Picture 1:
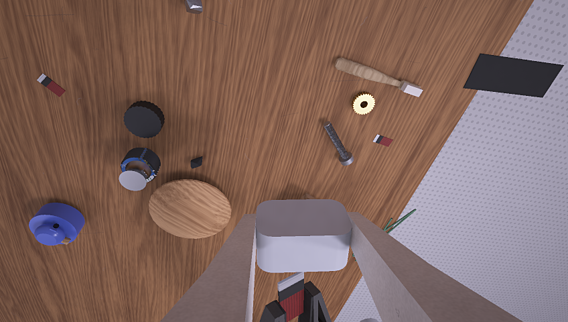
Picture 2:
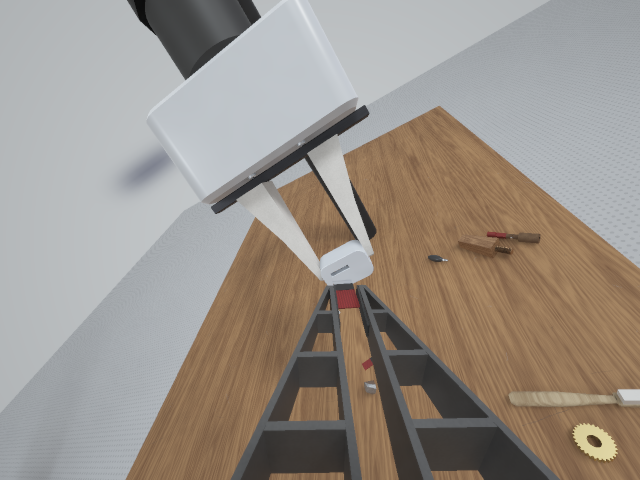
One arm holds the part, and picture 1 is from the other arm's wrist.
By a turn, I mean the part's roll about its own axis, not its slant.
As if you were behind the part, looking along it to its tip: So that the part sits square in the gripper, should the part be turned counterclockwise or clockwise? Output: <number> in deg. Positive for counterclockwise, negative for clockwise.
-1.7
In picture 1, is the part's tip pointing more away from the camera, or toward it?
toward
